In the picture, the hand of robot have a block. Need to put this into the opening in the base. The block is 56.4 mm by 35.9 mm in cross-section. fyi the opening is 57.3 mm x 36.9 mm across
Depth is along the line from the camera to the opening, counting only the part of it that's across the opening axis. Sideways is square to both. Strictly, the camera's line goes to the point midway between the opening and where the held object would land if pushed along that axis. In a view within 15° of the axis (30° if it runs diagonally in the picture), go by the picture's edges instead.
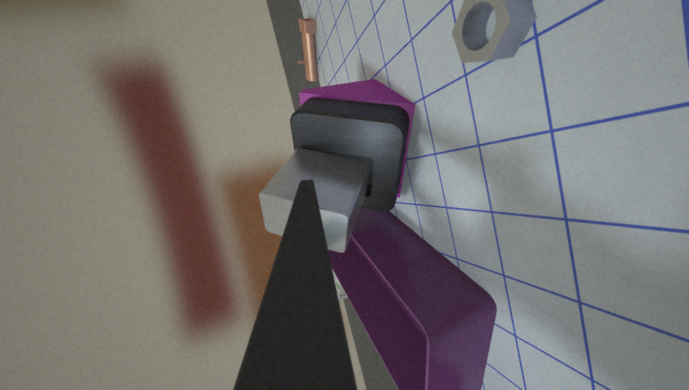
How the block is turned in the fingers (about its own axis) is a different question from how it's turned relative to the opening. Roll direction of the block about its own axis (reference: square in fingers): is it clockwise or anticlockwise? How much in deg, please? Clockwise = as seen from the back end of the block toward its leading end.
clockwise, 4.4°
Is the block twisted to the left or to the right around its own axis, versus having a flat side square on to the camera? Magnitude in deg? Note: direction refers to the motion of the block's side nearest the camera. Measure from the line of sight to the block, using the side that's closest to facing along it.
left, 21.1°
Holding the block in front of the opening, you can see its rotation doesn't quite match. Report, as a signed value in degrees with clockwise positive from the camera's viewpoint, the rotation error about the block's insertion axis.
+4.4 degrees
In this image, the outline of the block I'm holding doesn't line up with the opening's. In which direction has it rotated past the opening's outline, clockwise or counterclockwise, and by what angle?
Clockwise, 4.4°.
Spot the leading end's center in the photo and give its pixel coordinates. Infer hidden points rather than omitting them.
(331, 174)
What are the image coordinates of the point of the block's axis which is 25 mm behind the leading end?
(319, 195)
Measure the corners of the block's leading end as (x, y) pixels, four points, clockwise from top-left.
(296, 147), (369, 163), (363, 200), (298, 183)
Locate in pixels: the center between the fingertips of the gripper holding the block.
(309, 205)
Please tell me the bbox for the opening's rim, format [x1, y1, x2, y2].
[298, 146, 374, 197]
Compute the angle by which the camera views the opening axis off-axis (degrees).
40.0°
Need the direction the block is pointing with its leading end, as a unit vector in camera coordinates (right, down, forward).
[0.29, -0.63, 0.73]
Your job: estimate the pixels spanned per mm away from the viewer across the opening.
1.0
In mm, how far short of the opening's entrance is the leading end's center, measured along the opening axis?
2.9 mm
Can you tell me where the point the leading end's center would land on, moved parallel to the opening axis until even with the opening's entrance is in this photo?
(332, 172)
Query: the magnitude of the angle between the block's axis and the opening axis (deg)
0.3°
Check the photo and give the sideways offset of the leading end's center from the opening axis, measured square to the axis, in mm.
2.7 mm
